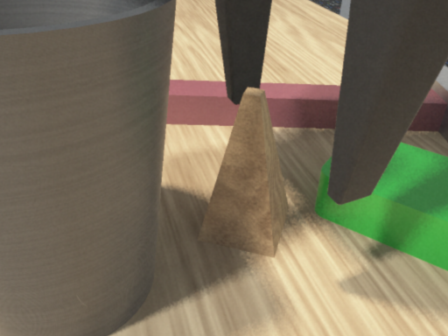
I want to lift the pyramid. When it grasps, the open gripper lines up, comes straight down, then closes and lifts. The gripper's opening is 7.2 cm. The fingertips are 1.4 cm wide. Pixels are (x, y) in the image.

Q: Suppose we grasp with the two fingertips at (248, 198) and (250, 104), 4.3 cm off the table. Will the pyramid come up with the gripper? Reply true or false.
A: true
